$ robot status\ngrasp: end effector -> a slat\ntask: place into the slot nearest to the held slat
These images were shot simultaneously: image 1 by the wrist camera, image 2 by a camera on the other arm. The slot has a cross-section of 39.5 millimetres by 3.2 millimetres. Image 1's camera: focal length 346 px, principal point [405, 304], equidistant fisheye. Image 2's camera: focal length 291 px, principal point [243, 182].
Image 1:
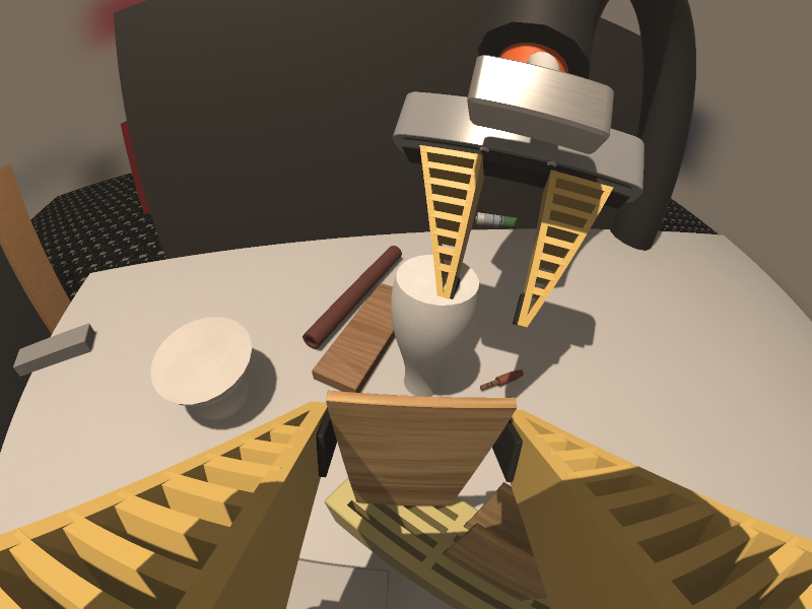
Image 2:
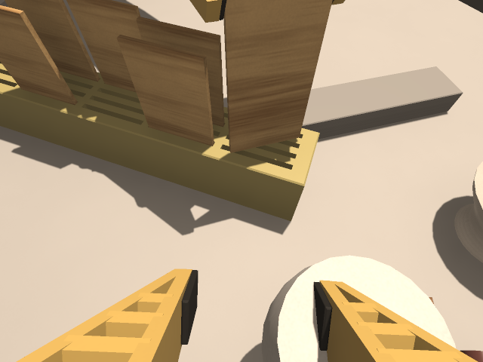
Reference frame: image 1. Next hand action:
Tilt the slat's tail end 2° farther from the camera, pivoting on its bottom. Twist it 37° clockwise, as seen from its tail end. Shift the slat 2.2 mm right. Then slide it straight in.
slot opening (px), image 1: [408, 505]
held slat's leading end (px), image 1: [403, 502]
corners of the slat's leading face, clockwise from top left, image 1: [357, 497], [449, 500], [449, 505], [356, 502]
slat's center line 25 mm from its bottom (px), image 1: [406, 487]
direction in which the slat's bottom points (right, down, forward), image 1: [-0.05, 0.72, 0.69]
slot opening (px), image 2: [260, 146]
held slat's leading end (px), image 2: [265, 143]
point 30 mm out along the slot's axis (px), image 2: [265, 104]
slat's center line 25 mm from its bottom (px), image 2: [268, 107]
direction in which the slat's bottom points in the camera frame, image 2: [-0.01, 0.57, 0.82]
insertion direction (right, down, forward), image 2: [-0.02, 0.54, 0.84]
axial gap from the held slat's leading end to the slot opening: 2.2 mm
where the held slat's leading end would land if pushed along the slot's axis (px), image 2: [264, 146]
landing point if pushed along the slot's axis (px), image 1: [403, 504]
